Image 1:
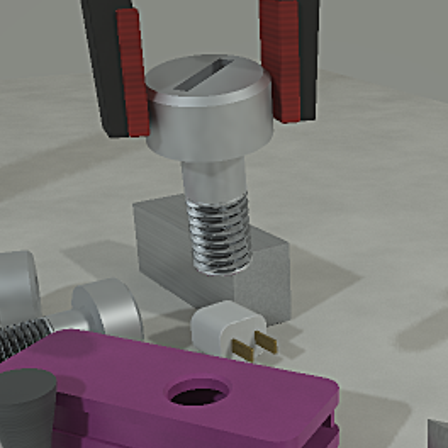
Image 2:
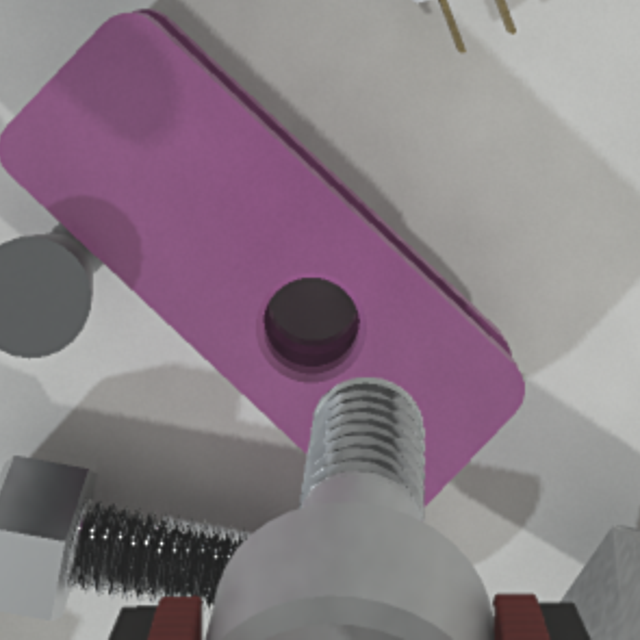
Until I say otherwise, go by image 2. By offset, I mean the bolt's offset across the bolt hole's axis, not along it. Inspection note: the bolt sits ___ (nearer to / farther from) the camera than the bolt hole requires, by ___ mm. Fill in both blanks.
Farther from, 1 mm

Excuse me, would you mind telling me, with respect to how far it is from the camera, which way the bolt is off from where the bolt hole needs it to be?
Too far from the camera

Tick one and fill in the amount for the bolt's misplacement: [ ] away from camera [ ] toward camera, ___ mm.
Away from camera, 1 mm

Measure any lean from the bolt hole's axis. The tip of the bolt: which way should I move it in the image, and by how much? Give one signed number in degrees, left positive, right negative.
4°

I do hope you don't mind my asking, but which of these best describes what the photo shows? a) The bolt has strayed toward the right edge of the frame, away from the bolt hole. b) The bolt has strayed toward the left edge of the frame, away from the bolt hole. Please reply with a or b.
a

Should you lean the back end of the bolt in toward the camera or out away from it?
toward

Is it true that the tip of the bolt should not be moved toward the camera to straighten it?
Yes
